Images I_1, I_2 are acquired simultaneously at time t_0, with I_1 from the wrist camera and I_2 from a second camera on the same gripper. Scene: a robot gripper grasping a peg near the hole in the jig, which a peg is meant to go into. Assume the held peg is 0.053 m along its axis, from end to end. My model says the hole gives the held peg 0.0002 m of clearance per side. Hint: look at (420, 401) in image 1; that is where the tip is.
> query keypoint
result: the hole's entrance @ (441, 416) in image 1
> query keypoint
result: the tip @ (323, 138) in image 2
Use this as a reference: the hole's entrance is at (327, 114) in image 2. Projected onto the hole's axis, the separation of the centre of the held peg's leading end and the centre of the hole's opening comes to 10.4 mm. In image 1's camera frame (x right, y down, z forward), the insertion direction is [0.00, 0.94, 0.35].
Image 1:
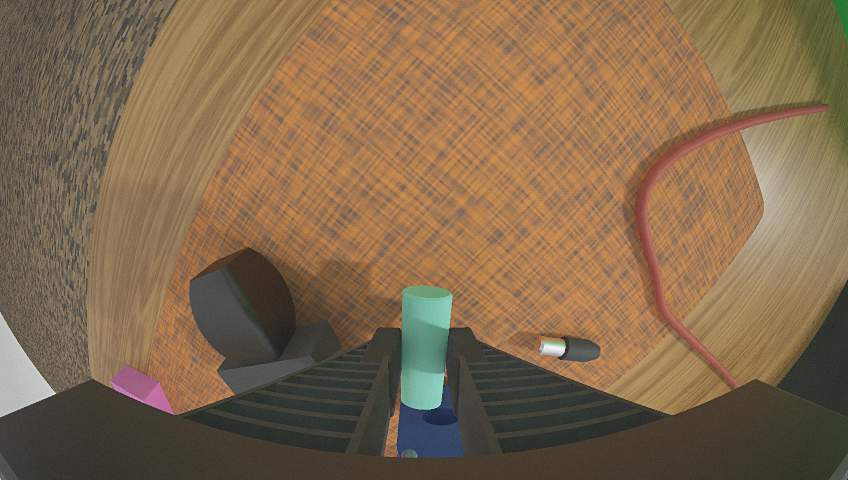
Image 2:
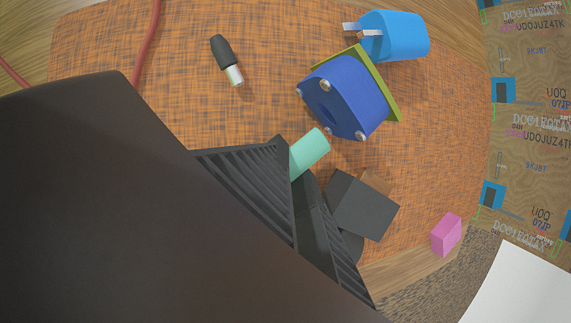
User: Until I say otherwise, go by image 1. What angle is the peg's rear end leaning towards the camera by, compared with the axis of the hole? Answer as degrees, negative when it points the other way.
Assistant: -3.0
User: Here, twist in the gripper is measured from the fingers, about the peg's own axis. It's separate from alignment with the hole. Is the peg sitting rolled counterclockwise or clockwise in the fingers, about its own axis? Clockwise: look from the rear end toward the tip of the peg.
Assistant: clockwise
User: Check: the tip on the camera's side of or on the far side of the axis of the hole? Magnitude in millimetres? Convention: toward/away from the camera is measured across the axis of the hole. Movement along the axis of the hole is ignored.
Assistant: 0.4 mm to the camera's side
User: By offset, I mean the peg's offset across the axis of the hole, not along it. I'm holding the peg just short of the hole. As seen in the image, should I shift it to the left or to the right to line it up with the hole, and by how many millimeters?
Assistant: To the right, 8.9 mm
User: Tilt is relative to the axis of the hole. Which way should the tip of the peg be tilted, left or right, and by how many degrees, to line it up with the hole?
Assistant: Right, 2.5 degrees
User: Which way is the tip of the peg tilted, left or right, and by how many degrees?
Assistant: Left, 2.5 degrees
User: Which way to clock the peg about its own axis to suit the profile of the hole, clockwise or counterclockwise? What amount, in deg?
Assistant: 6.9 deg counterclockwise
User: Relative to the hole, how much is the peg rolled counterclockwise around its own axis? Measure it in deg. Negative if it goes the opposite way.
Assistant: -6.9
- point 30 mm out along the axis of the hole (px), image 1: (444, 369)
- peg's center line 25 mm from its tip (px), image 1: (423, 356)
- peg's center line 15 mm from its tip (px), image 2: (303, 154)
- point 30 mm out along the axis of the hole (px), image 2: (288, 149)
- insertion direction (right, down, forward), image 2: [0.73, -0.68, 0.07]
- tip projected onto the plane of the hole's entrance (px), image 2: (335, 126)
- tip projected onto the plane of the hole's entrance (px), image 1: (420, 416)
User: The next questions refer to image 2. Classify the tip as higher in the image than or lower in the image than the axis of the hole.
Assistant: lower
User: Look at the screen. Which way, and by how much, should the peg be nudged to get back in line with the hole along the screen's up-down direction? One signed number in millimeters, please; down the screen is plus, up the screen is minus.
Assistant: -8.4 mm
